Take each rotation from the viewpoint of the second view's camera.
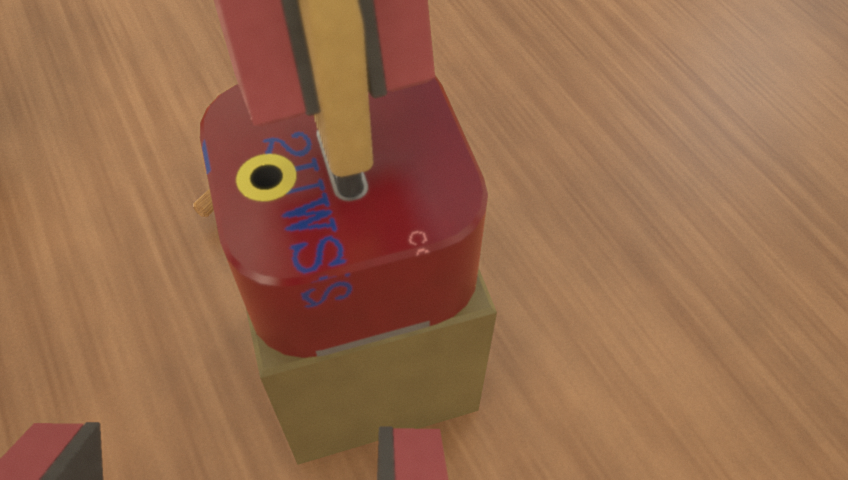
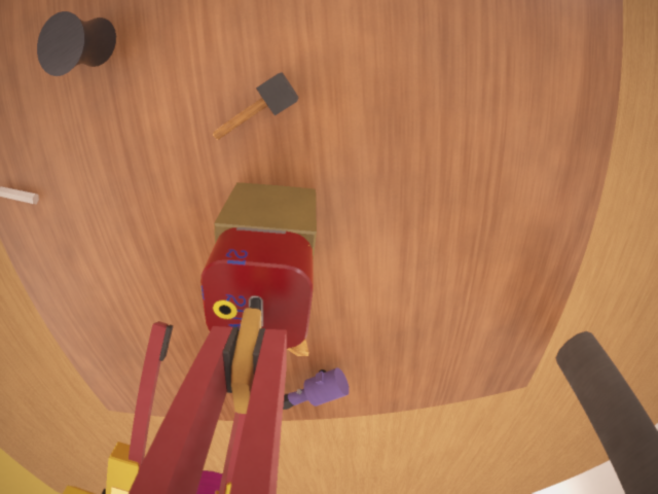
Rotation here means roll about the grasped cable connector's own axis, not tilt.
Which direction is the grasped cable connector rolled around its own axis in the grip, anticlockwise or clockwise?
Clockwise
